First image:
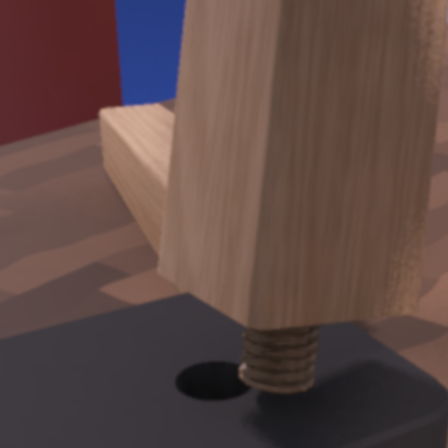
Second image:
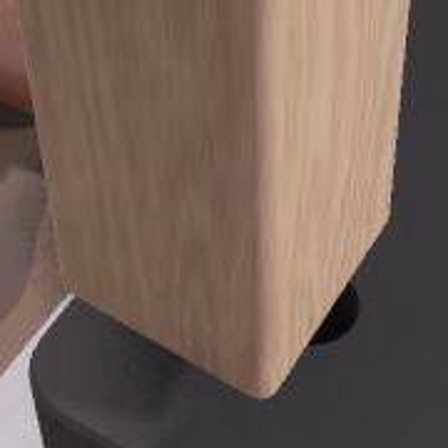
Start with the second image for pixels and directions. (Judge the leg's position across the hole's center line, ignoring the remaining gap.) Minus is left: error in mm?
-8.9 mm

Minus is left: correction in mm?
8.9 mm

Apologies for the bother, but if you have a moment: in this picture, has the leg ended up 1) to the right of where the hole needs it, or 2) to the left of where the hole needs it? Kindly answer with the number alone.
2

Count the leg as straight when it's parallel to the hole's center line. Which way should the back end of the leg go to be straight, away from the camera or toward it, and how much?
Away from the camera, 11 degrees.

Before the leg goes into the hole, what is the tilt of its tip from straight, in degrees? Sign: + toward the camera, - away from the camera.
-11°
